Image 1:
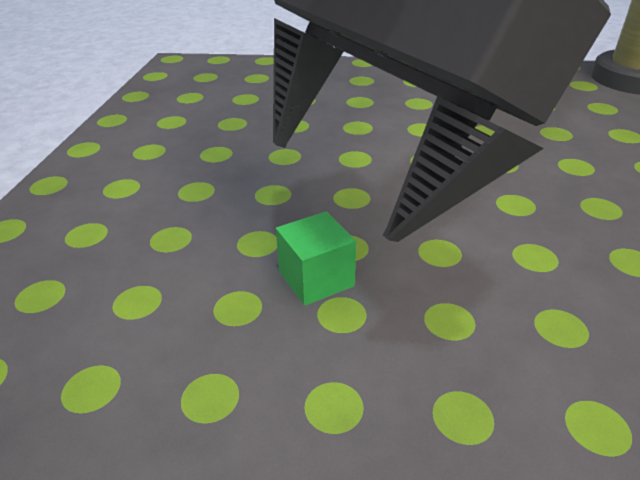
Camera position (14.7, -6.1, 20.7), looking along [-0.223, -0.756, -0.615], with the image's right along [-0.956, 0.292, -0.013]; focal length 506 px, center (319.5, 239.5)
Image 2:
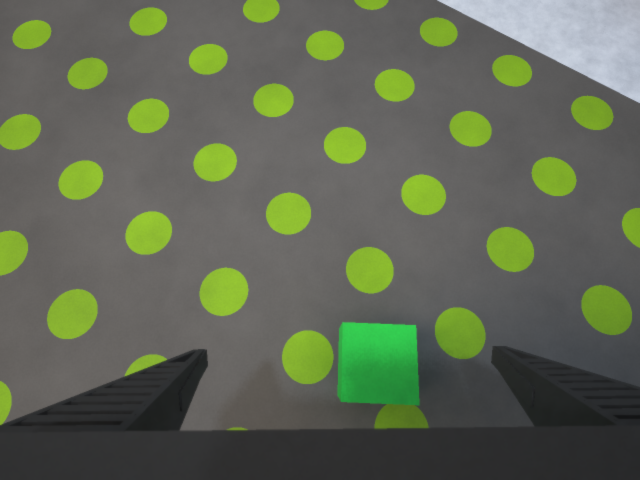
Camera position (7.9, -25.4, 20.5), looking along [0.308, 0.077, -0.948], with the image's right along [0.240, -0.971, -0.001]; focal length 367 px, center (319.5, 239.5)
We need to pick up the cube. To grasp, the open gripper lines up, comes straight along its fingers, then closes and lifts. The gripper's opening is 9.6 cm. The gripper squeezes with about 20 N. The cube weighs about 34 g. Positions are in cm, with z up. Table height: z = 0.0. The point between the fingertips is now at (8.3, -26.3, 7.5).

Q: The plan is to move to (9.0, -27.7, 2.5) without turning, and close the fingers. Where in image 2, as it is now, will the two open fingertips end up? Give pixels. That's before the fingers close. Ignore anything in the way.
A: (271, 352) and (475, 350)

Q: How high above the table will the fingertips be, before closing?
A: 2.5 cm

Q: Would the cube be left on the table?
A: No.

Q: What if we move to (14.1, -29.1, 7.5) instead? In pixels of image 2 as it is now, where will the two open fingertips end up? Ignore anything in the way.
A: (328, 220) and (580, 217)

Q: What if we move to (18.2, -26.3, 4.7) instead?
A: (291, 154) and (485, 152)

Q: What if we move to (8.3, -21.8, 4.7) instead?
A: (124, 331) and (353, 328)

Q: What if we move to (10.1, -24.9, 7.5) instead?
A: (187, 296) and (457, 293)

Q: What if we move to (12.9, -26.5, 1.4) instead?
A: (272, 272) and (451, 270)

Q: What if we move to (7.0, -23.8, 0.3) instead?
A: (194, 373) and (378, 371)

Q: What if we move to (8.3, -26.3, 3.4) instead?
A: (234, 358) and (450, 356)

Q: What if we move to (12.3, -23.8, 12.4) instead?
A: (109, 167) and (492, 164)
